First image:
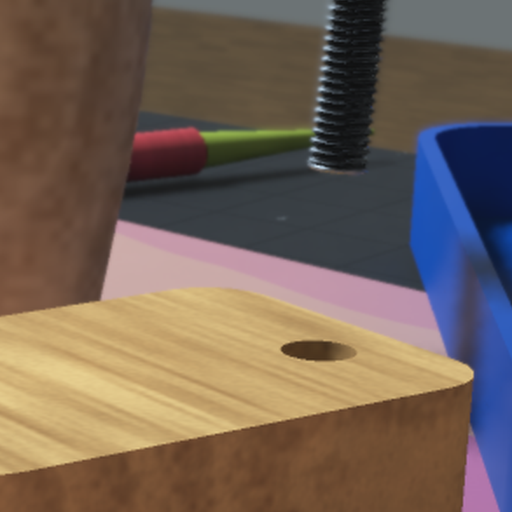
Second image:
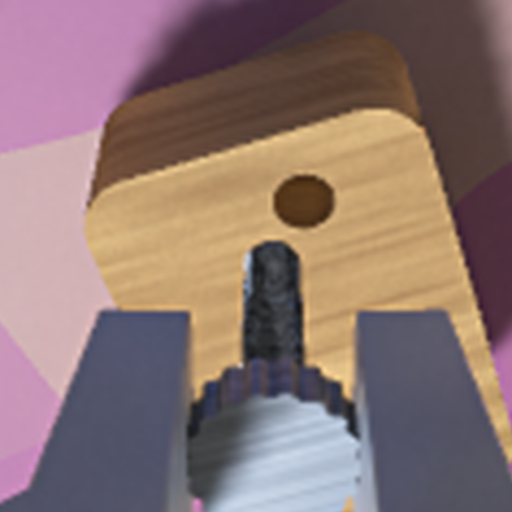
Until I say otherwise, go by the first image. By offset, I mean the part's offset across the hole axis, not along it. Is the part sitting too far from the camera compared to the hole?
Yes

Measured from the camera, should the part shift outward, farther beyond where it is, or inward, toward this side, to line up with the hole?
Inward

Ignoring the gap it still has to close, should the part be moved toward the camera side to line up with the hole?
Yes

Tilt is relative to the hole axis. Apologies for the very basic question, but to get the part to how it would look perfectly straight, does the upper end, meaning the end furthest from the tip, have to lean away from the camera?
No

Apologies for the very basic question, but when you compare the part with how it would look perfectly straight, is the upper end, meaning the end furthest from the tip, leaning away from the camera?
Yes

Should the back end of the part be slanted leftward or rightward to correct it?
It should be slanted leftward.

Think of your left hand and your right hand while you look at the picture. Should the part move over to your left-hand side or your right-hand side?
It should move over to the left-hand side.

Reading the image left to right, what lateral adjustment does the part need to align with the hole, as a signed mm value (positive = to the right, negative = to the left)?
-0.7 mm

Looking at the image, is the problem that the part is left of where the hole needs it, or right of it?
It's right of it.
